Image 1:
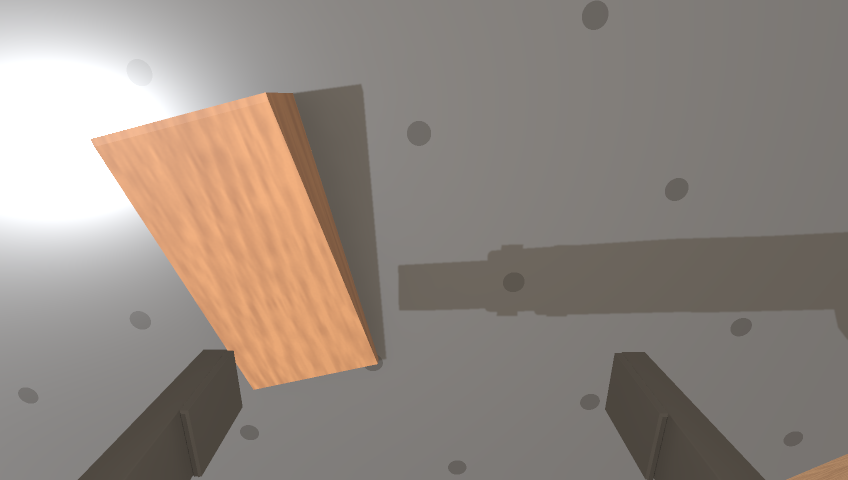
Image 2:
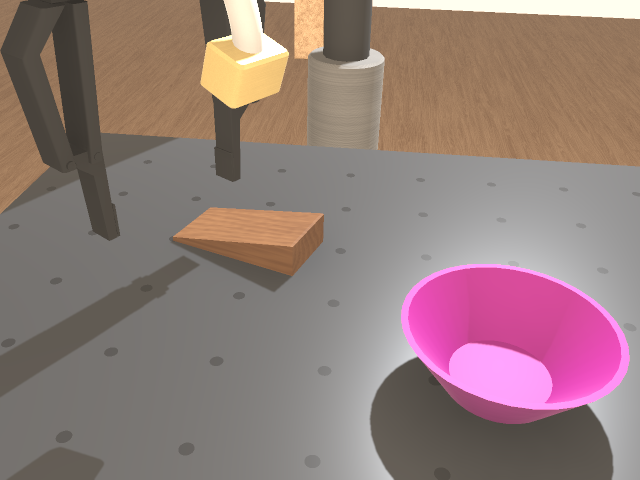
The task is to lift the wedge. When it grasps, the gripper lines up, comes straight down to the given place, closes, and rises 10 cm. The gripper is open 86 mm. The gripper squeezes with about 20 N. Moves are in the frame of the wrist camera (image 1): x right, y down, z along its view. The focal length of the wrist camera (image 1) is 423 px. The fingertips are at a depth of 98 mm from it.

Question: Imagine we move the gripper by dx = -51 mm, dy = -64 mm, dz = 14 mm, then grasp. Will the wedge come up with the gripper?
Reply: Yes
